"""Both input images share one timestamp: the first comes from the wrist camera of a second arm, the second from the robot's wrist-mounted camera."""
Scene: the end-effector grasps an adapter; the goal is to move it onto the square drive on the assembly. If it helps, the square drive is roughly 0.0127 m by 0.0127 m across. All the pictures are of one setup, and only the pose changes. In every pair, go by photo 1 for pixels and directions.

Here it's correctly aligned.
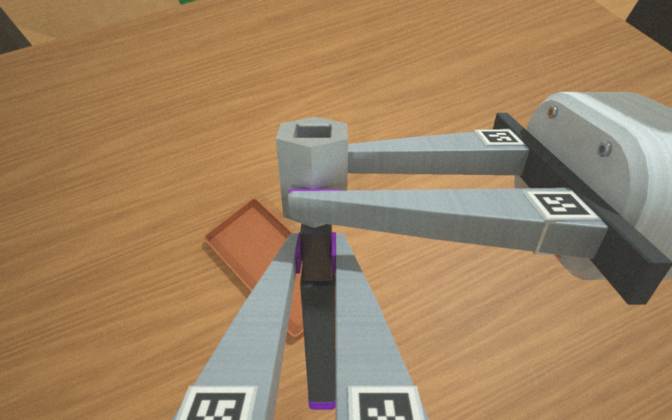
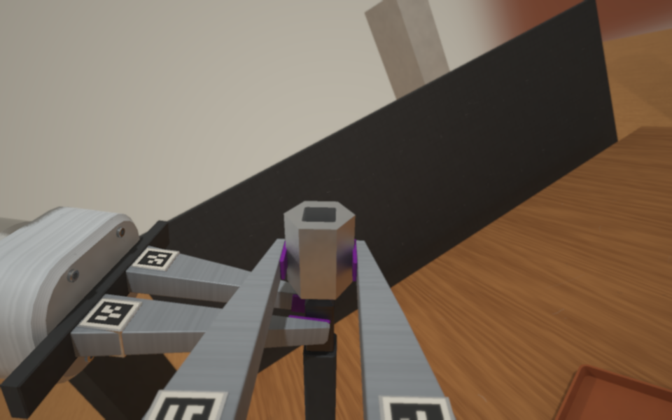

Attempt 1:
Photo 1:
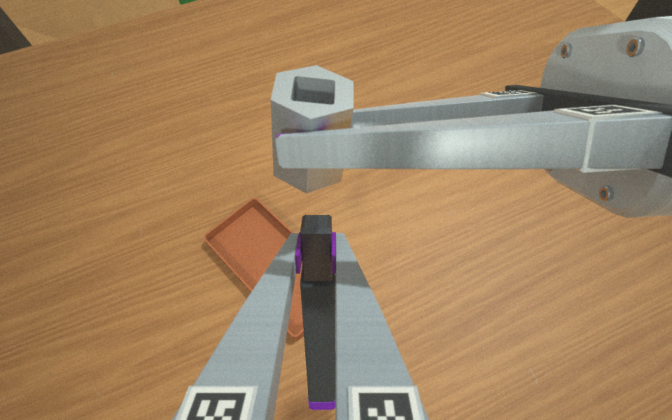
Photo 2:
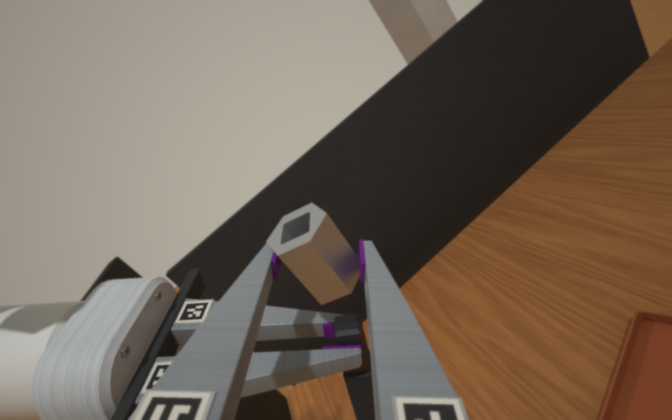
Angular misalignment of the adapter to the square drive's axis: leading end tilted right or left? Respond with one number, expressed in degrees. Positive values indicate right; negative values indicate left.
-4.6
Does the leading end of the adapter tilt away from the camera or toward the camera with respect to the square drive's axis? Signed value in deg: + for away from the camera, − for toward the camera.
17.9
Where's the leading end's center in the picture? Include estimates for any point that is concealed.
(308, 165)
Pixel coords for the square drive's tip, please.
(316, 221)

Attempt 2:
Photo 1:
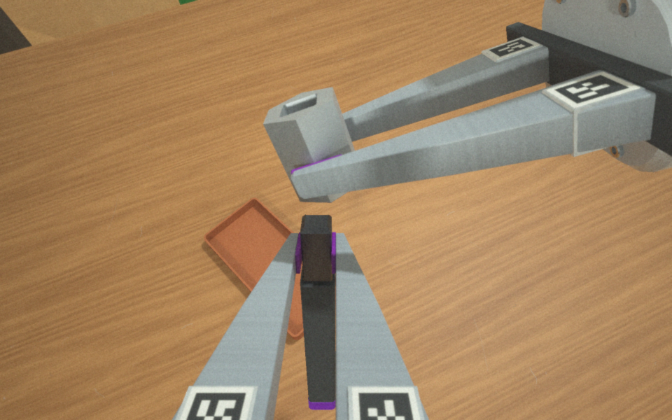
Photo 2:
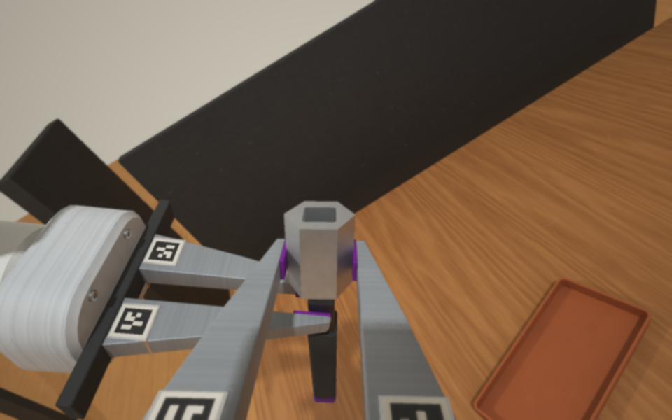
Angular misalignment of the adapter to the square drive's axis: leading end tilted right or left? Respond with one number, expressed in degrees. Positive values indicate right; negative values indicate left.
19.2
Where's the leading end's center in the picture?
(331, 183)
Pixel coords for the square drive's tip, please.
(316, 221)
